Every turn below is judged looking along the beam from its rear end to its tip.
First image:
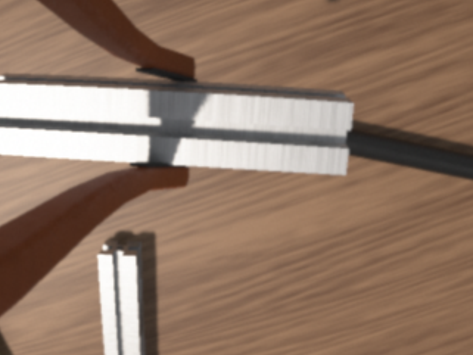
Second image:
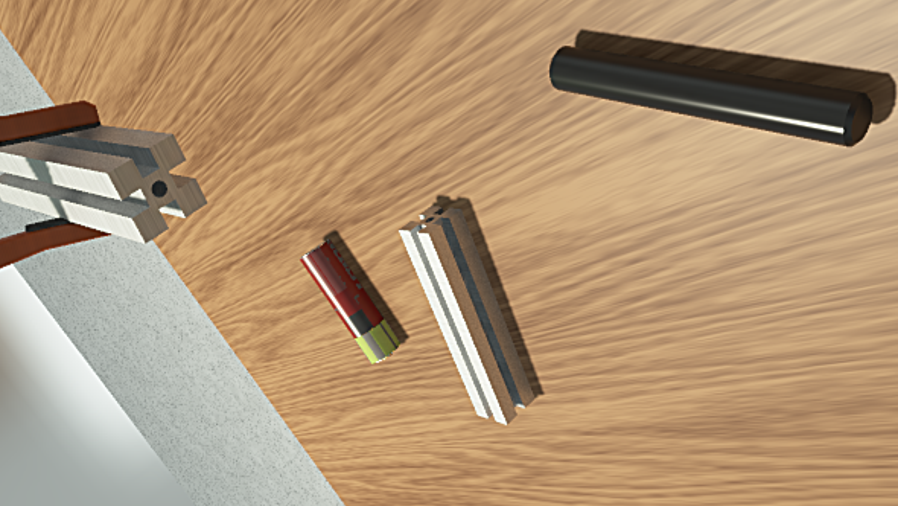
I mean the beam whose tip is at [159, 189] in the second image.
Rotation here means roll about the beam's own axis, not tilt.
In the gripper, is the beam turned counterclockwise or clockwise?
clockwise
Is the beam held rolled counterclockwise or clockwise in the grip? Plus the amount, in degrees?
clockwise, 14°
